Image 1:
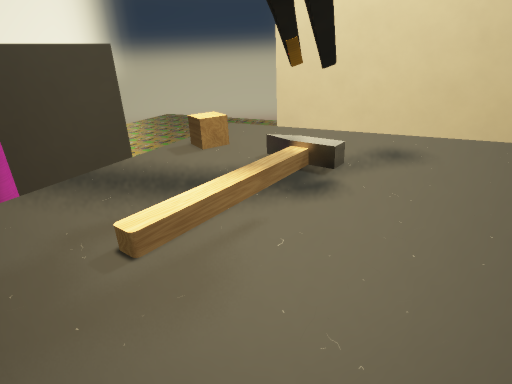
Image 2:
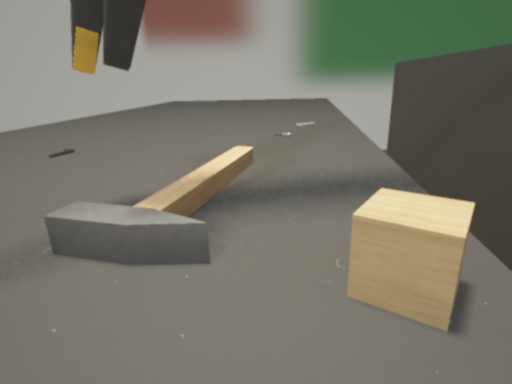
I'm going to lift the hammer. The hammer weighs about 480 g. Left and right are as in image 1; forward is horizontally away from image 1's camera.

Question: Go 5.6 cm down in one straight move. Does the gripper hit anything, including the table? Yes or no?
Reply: No
